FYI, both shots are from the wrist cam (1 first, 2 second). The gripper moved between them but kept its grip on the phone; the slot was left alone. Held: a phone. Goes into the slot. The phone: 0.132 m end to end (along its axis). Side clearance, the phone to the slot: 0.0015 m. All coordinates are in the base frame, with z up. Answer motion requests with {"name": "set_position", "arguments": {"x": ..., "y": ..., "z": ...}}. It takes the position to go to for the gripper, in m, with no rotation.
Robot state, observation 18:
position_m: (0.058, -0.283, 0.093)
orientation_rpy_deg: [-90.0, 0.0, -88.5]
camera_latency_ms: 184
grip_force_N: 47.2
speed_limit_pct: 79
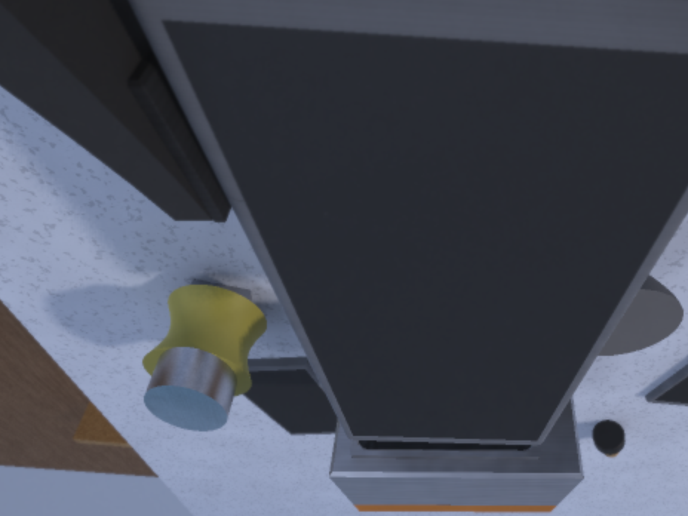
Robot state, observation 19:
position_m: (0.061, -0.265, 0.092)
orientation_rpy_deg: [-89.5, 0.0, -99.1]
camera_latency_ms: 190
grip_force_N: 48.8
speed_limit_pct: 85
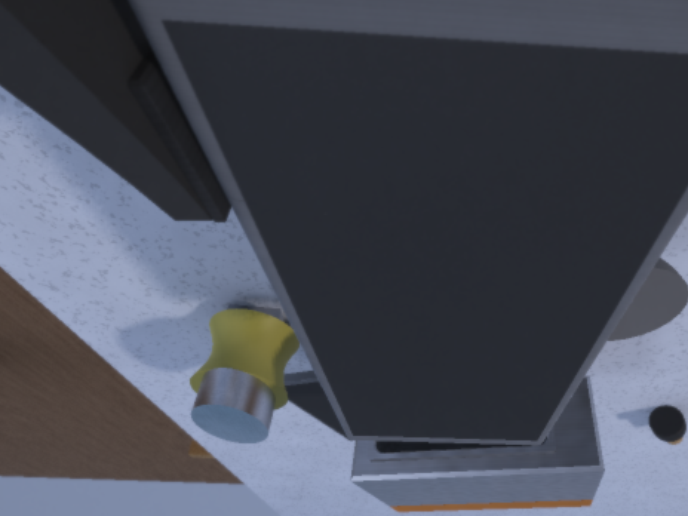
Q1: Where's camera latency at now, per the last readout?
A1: 190 ms
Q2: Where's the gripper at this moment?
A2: (0.061, -0.265, 0.092)
